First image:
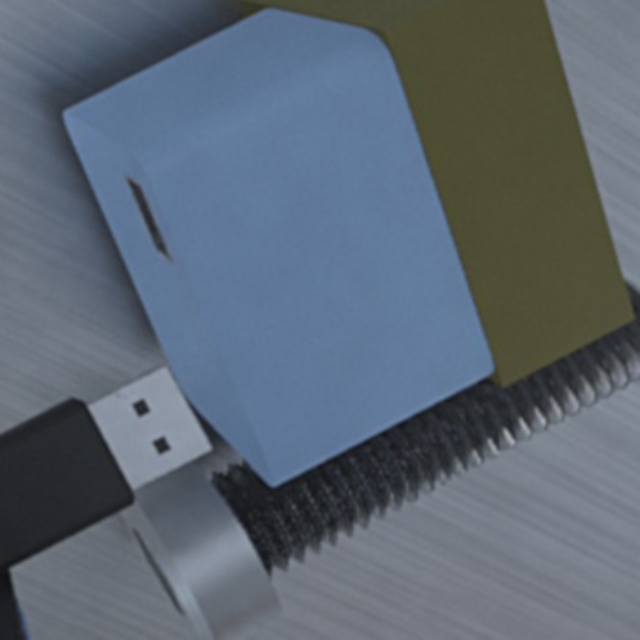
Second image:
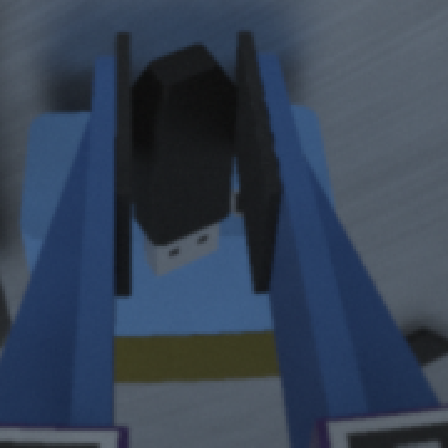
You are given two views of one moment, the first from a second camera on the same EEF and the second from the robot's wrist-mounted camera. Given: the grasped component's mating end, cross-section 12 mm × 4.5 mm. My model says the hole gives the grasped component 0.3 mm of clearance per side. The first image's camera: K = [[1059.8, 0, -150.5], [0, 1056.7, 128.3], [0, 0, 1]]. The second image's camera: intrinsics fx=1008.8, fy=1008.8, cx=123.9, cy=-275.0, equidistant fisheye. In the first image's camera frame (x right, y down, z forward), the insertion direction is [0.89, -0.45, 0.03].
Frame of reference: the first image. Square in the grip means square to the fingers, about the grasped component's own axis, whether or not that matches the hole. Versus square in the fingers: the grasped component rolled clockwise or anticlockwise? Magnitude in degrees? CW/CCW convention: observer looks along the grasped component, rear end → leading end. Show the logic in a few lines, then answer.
Across its leading end, its midline runs from (162, 364) to (209, 447)
Square in the fingers, that would run from (170, 369) to (201, 441)
So it's rolled about 27° anticlockwise
=> Anticlockwise, 27°
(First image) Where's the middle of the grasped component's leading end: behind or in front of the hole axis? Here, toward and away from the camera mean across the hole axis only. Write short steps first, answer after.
The first image: leading end at (185, 405), hole at (148, 217)
The second image: leading end at (181, 255), hole at (267, 201)
Let g be the gap along the axis, d the offset away from the first image's camera, and s the offset downward in the first image
s ≈ 24.6 mm
In the first image it looks 7.8 mm out along the axis: 0.97 g + 0.23 d - 0.02 s = 7.8
In the second image it looks -13.7 mm across the axis (right is positive): -0.67 d - 0.75 s = -13.7
Solving: g = 10.2 mm, d = -7.1 mm
=> In front
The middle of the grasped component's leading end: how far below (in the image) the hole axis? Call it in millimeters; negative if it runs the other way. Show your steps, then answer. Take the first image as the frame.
Leading end at (185, 405), hole at (148, 217)
Gap along the axis ≈ 10.1 mm
Pushed straight in, it lands at (253, 370)
Its miss has a component of 183.8 px toward the bottom of the picture
Scale that way ≈ 7.49 px/mm
Offset = 183.8 / 7.49 = 24.5 mm
=> 24.5
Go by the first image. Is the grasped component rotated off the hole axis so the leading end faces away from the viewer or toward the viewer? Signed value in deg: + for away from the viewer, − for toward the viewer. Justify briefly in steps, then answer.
If it were straight, the grasped component would be seen about 80° from end-on
It's seen about 80° from end-on
Its rear end leans 80 - 80 = 0°
=> 0
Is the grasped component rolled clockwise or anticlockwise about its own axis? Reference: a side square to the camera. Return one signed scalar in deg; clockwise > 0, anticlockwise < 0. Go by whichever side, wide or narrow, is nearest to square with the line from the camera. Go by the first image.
9
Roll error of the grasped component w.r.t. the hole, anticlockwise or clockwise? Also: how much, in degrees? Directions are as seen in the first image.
Anticlockwise, 27°
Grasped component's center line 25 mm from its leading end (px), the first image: (18, 492)
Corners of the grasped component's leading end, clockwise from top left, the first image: (159, 363), (166, 364), (213, 449), (204, 446)
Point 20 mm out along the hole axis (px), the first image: (26, 280)
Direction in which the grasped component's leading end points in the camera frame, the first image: [0.89, -0.45, 0.03]
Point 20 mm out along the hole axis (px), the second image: (274, 135)
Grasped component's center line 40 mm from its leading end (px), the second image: (182, 102)
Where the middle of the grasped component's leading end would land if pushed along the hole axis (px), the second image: (181, 285)
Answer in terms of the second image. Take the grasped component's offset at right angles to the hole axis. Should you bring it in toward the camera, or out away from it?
Out away from it
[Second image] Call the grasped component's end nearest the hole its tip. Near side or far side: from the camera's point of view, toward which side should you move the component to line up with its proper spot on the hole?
Far side
